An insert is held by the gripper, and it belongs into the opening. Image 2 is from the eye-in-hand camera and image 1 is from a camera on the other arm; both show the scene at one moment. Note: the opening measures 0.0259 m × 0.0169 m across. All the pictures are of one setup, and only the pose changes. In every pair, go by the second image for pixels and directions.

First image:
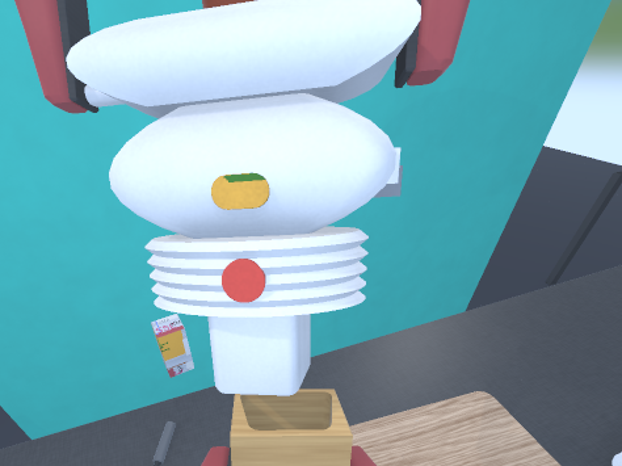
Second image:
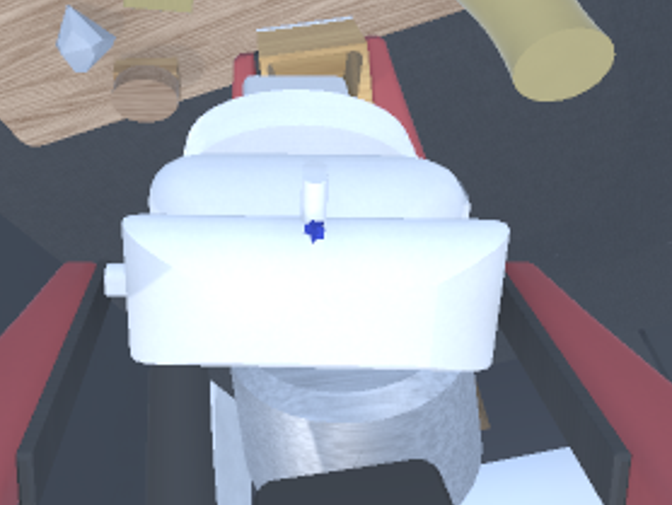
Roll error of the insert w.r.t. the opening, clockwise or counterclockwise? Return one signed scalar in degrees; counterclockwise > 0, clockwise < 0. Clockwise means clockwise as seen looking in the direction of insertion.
-8

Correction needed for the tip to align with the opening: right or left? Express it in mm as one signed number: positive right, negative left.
7.2

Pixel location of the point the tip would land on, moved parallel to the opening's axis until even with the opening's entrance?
(290, 89)

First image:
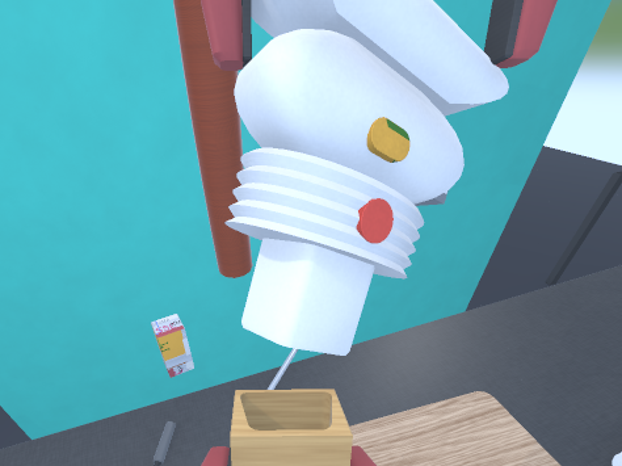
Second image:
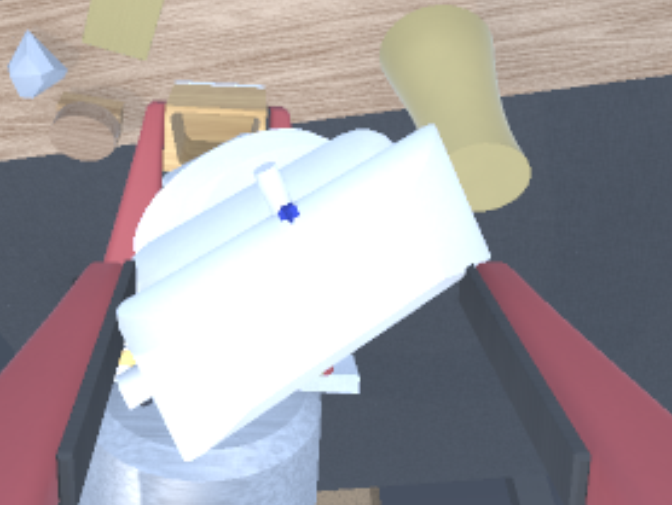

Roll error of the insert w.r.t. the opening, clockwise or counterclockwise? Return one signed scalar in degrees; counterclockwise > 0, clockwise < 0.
26

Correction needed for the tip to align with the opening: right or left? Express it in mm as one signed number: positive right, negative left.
-2.2

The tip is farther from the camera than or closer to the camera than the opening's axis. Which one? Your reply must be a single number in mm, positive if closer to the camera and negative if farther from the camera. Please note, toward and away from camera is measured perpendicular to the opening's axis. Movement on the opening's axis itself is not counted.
-2.1

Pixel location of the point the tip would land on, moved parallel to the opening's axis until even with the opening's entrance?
(221, 149)

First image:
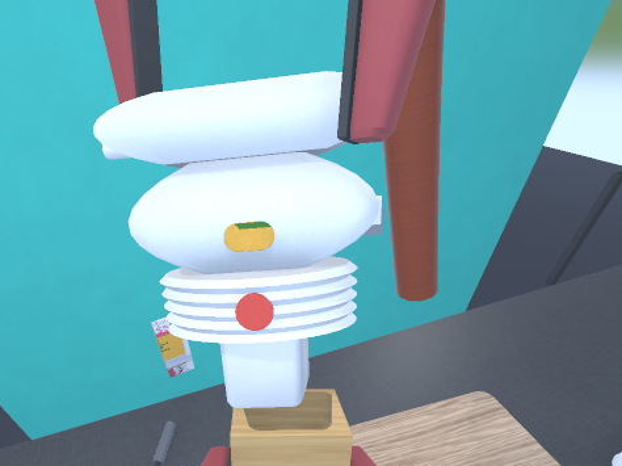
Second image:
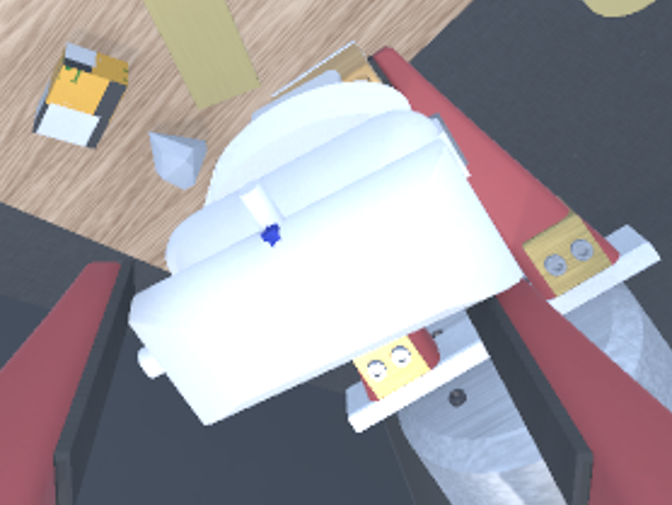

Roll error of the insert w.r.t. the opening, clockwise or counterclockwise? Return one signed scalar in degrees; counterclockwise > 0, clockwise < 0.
-4

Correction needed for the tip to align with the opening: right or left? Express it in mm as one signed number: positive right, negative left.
7.9

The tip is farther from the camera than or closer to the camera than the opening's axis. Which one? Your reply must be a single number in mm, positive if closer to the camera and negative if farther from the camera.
5.1

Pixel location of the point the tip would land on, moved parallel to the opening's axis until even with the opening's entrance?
(307, 114)

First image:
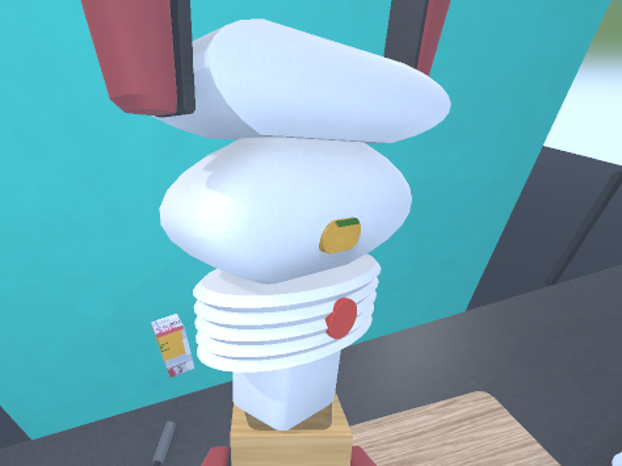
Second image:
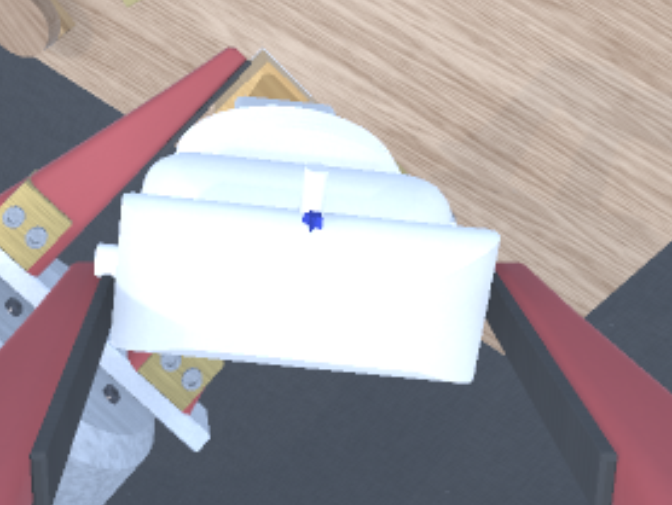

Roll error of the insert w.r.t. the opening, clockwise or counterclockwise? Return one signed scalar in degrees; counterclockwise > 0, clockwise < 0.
39

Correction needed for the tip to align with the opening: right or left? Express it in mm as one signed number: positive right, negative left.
0.0

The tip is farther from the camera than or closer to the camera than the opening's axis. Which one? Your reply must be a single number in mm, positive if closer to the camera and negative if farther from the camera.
0.0

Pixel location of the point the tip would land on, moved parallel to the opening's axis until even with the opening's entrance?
(280, 126)

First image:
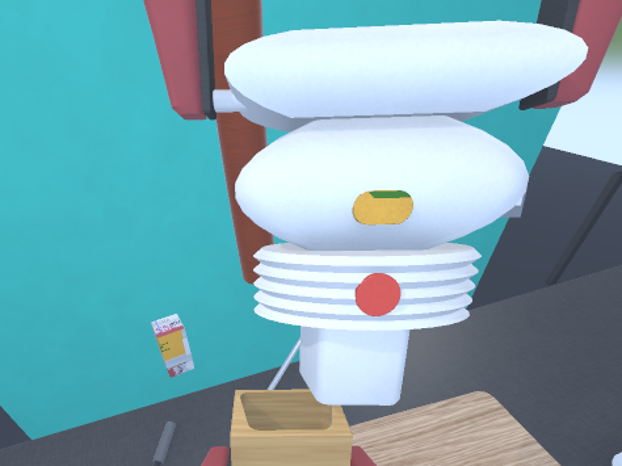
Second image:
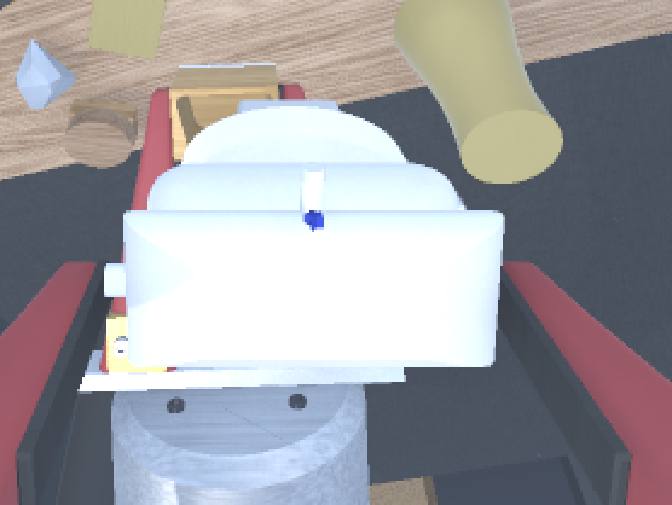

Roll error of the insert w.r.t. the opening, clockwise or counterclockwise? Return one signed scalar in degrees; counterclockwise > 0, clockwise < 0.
-2

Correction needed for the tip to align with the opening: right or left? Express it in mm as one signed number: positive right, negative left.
-16.3

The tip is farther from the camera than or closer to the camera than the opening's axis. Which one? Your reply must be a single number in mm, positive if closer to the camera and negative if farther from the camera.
0.7

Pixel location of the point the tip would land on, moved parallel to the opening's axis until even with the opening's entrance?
(285, 120)

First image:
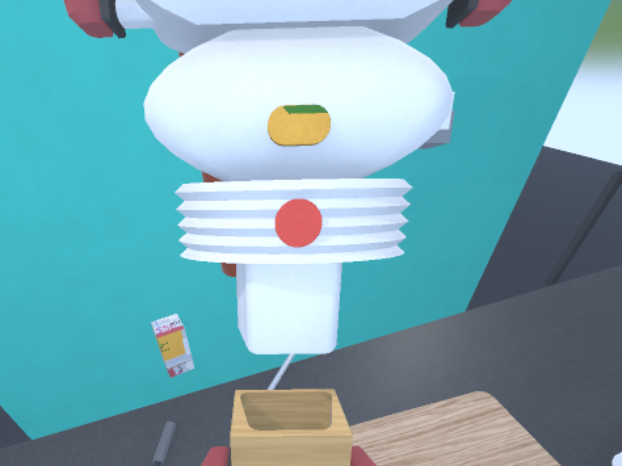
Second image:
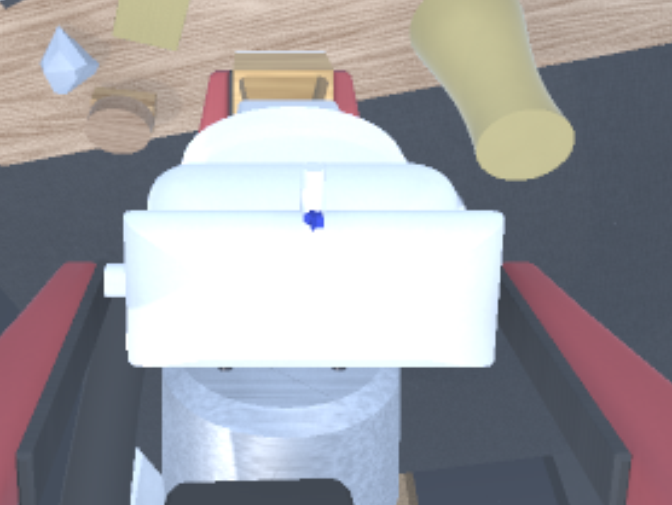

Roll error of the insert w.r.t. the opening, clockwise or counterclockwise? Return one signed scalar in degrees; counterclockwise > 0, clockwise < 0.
0

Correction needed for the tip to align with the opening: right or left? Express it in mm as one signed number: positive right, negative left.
0.0

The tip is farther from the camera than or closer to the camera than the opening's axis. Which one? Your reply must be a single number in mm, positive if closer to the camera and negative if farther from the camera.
0.0

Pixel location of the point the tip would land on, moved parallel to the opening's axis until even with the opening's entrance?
(283, 104)
